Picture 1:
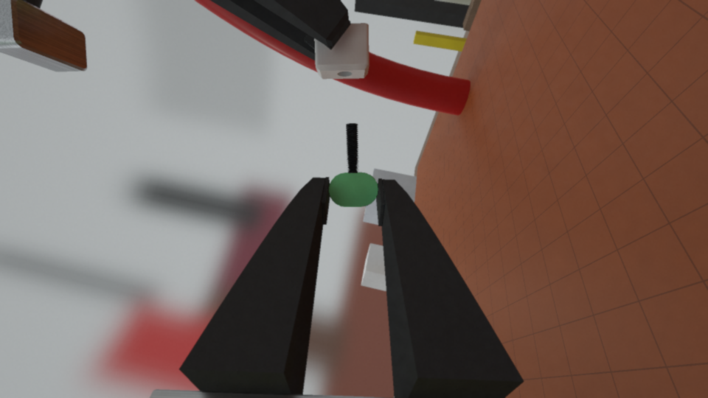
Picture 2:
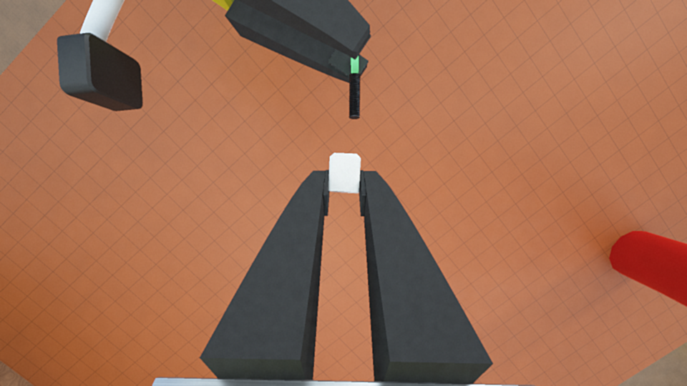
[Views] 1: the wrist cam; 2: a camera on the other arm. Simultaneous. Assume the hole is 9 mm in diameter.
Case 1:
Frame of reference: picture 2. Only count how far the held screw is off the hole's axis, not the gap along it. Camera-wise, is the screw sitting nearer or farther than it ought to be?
farther
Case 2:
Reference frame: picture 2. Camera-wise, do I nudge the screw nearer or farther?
nearer
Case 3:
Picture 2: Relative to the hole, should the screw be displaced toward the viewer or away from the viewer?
Toward the viewer
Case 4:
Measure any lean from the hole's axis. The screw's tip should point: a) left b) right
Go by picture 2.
a
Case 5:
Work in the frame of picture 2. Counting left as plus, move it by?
5 mm
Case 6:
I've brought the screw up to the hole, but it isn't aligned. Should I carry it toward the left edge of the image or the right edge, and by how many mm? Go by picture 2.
The left edge, 5 mm
